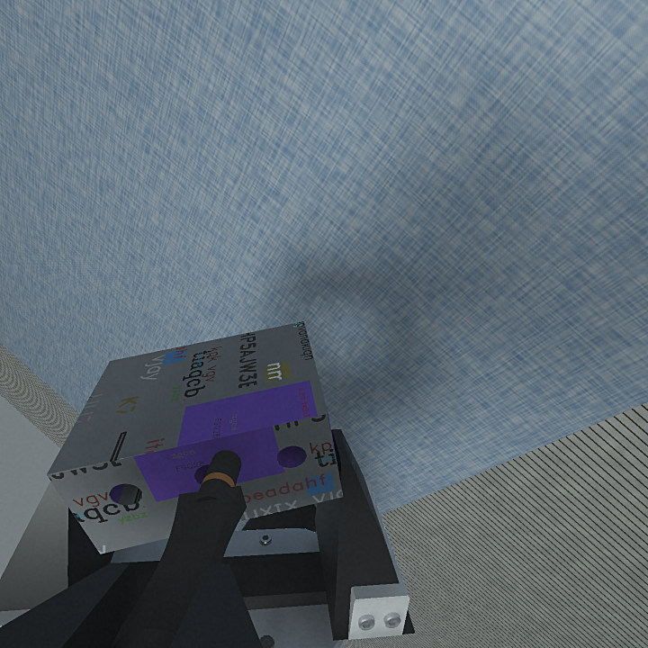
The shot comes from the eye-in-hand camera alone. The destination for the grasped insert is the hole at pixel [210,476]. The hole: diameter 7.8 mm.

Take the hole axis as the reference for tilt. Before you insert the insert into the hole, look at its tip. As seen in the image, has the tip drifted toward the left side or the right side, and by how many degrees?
The right side, 11 degrees
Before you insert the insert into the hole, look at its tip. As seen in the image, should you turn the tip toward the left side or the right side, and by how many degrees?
The left side, 11 degrees
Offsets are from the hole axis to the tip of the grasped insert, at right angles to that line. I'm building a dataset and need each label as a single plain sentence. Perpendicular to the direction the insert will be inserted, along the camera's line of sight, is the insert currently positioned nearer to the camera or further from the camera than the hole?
It is positioned nearer to the camera.
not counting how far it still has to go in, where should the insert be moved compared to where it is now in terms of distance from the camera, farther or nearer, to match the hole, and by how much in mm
farther, 7.4 mm
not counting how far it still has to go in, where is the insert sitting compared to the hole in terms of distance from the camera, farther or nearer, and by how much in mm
nearer, 7.4 mm
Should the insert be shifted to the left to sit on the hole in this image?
Yes
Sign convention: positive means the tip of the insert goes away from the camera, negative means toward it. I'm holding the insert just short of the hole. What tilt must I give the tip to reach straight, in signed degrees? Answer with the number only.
-7
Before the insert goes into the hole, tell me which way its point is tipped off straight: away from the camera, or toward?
Away
